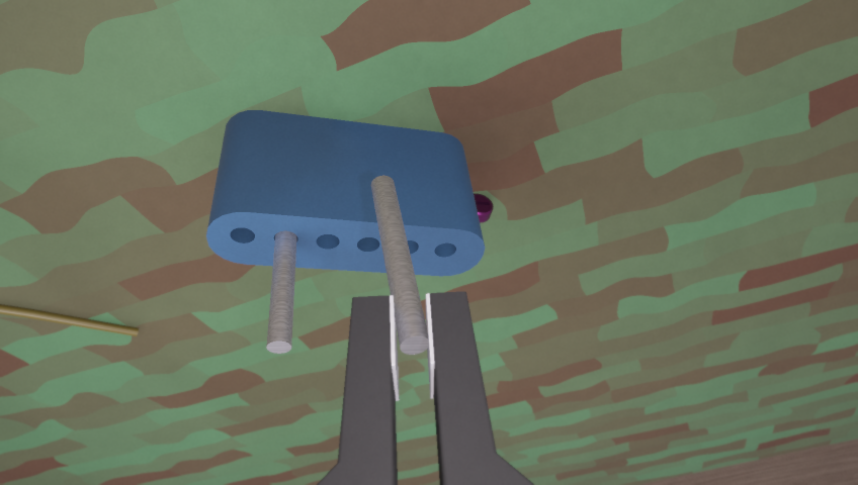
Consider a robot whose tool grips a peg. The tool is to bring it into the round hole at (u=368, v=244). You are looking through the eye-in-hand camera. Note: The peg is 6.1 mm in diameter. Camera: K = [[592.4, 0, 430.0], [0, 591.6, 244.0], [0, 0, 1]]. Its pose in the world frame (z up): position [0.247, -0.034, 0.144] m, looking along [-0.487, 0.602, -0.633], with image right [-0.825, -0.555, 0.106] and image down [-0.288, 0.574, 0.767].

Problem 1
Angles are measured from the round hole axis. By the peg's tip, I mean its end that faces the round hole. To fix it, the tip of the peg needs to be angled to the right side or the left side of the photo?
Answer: It needs to be angled to the right side.
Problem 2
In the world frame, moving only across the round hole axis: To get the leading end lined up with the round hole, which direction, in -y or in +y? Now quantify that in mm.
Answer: 26 mm +y
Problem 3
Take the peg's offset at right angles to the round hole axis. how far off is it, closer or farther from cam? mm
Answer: closer, 27 mm
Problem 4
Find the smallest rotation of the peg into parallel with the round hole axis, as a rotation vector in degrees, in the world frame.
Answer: [-7, 0, 0]
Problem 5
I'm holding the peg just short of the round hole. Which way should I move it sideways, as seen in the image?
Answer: Left.
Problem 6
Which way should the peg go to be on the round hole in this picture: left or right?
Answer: left
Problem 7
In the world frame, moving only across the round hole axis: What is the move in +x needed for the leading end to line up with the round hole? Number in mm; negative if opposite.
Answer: -10
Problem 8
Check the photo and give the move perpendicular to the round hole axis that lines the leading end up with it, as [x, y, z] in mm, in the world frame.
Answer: [-10.3, 25.6, 0.0]
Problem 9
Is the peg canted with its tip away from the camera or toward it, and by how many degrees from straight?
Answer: Tip away from the camera, 6°
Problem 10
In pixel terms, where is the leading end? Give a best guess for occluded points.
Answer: (382, 184)
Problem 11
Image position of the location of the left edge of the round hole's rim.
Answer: (357, 245)
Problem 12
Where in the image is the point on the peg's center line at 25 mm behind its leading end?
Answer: (396, 251)
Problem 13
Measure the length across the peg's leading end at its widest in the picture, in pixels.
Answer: 23
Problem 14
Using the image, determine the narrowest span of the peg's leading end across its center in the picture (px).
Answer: 18
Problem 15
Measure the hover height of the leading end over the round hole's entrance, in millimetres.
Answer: 3
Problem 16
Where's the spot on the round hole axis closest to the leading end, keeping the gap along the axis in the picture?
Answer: (368, 251)
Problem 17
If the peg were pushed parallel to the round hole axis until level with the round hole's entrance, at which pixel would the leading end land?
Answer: (382, 177)
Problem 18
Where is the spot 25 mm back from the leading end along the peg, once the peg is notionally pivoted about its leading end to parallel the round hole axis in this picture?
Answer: (388, 259)
